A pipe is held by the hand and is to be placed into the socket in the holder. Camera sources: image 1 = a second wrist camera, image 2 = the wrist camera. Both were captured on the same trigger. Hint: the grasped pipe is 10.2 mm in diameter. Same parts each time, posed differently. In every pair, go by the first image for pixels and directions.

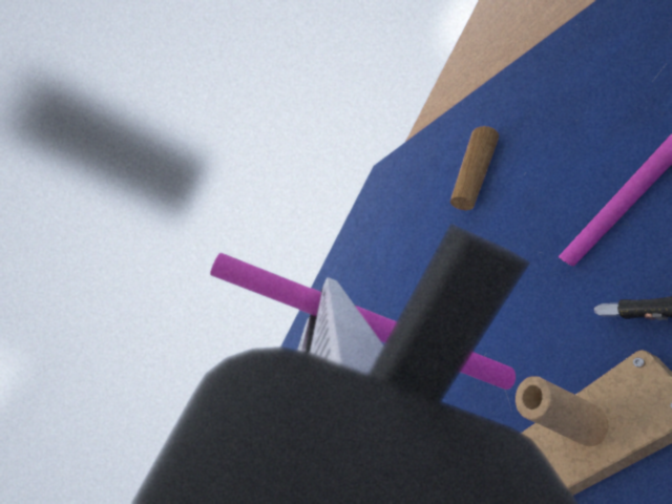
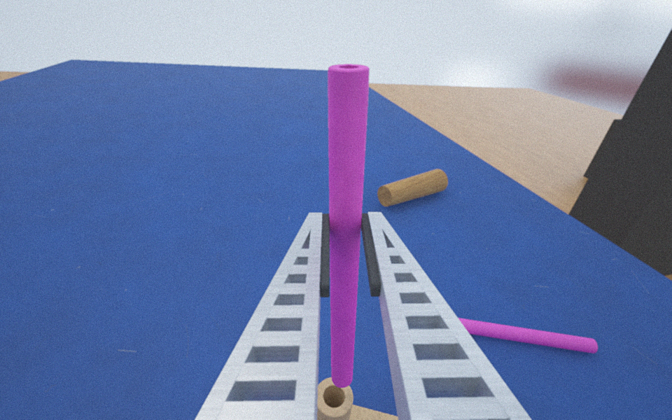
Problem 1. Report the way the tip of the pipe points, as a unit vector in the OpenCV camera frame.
[0.92, 0.38, 0.13]

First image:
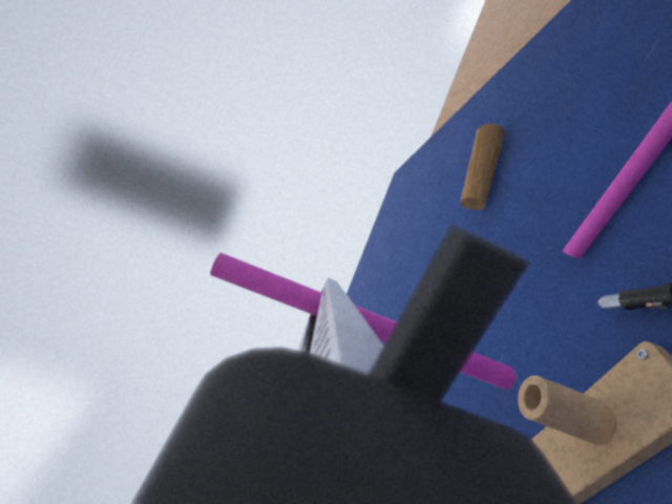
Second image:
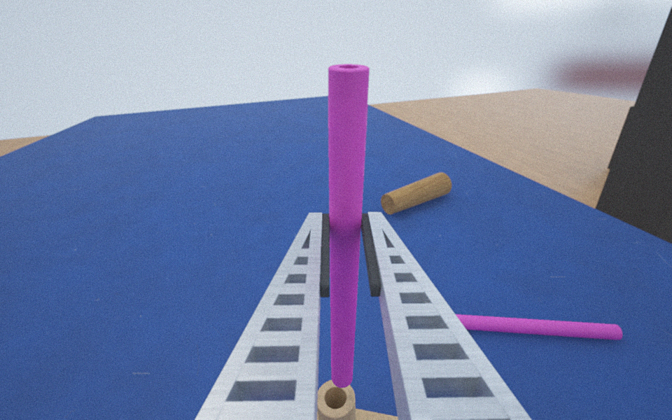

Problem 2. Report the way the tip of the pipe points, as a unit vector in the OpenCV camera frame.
[0.92, 0.38, 0.13]

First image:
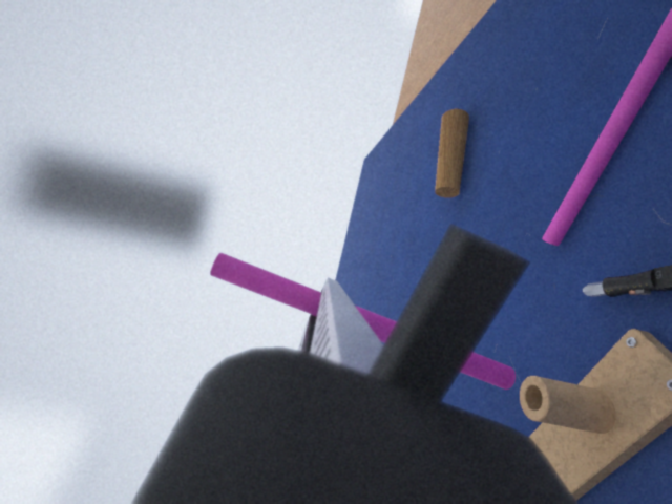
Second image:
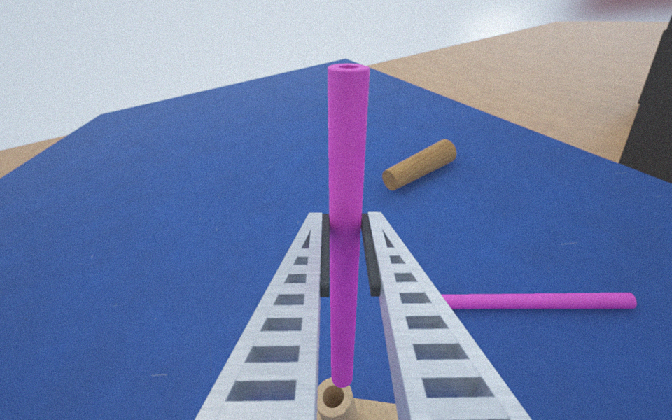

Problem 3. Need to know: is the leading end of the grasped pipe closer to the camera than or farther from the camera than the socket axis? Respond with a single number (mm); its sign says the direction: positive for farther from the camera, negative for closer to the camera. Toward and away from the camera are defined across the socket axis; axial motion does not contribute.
-3.3

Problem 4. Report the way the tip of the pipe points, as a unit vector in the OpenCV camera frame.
[0.92, 0.38, 0.13]
